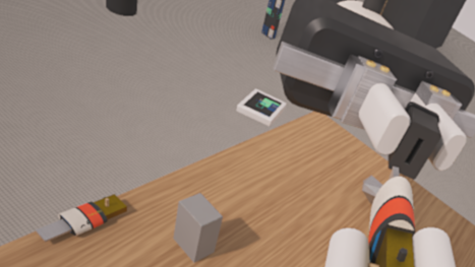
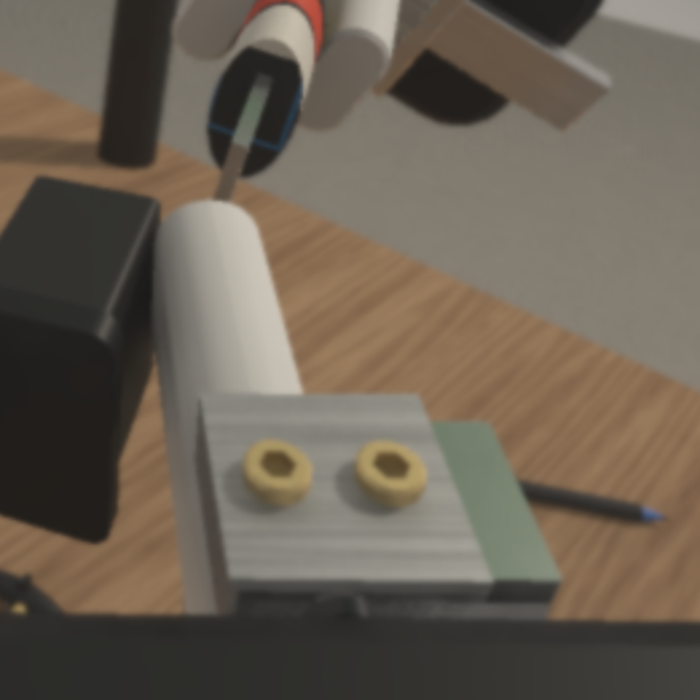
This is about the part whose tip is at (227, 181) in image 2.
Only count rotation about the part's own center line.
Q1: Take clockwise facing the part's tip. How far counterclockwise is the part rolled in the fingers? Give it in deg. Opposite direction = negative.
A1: 16
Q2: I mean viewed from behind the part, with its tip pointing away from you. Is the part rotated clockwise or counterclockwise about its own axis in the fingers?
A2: clockwise
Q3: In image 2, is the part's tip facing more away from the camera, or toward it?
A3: toward
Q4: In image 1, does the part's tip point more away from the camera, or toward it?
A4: away
